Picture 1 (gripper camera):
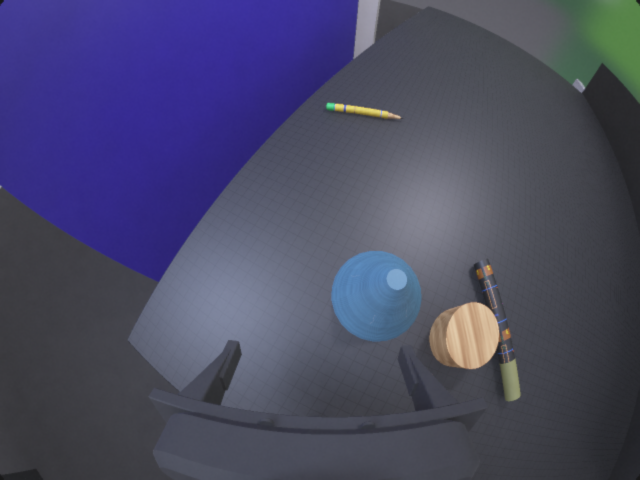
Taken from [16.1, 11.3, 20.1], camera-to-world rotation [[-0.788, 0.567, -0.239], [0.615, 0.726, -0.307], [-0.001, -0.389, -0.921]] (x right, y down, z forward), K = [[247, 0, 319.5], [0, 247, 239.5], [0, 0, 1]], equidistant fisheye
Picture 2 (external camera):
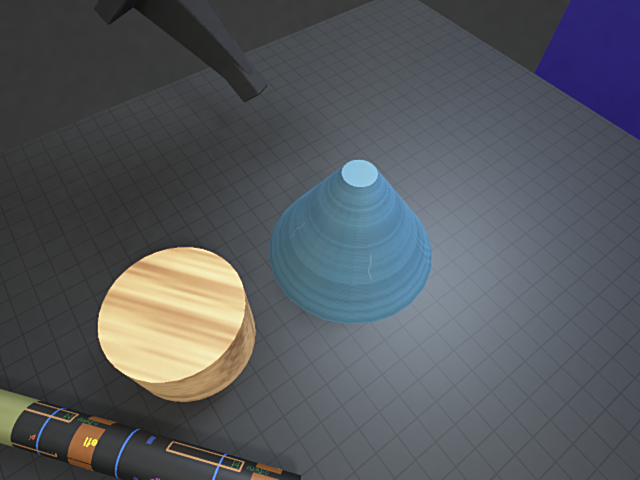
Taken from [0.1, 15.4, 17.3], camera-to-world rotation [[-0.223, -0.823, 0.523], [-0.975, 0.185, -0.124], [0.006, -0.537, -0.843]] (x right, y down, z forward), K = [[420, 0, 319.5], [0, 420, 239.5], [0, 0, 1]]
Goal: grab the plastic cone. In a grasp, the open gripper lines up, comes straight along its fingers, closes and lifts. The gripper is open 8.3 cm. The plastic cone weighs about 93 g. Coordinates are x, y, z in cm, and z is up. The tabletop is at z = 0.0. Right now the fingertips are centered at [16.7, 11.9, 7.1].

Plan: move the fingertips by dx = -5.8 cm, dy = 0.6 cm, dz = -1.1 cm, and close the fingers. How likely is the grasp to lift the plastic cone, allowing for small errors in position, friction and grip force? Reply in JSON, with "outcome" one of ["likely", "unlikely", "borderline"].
{"outcome": "unlikely"}

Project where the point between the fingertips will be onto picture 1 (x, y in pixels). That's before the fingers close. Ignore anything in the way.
[403, 297]

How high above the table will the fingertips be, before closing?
6.0 cm

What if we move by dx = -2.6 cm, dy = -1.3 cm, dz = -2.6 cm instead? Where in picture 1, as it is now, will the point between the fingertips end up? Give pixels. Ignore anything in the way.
[338, 309]

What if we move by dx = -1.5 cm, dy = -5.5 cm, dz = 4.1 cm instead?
[266, 223]

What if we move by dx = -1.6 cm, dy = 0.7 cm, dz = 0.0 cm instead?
[353, 344]
